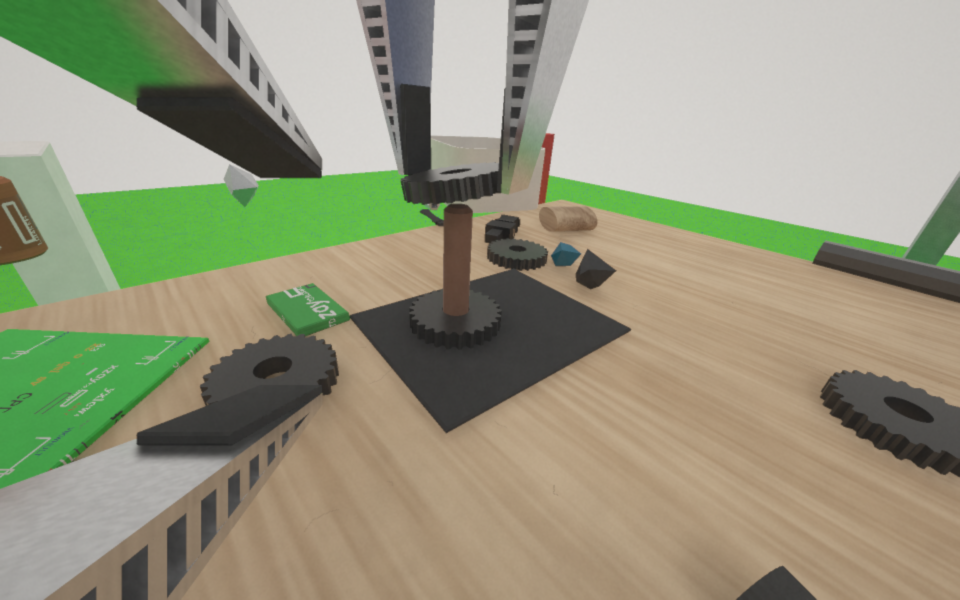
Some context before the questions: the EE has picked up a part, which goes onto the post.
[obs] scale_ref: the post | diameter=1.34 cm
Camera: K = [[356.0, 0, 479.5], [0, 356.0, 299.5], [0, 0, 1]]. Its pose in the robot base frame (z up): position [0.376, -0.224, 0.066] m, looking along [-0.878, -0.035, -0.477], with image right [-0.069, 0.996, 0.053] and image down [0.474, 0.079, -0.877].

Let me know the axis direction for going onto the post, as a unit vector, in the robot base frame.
[0.00, 0.00, -1.00]
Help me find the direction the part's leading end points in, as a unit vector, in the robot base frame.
[0.02, 0.17, -0.98]
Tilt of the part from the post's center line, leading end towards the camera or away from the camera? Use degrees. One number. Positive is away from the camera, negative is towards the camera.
-2
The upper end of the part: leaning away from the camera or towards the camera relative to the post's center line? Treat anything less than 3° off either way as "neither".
neither
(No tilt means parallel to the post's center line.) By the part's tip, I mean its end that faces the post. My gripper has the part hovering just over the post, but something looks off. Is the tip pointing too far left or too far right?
Too far right.
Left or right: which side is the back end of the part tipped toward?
Left
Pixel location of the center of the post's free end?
(458,205)
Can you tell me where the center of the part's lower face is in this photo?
(458,191)
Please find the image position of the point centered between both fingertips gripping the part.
(460,181)
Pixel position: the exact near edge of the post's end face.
(458,208)
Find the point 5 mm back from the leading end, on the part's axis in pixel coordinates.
(456,179)
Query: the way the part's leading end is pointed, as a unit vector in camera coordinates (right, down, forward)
[0.12, 0.89, 0.45]
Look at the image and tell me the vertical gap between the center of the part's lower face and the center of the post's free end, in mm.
6 mm
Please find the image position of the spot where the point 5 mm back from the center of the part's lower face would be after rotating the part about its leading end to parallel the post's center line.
(458,179)
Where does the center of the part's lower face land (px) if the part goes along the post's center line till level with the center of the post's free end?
(458,205)
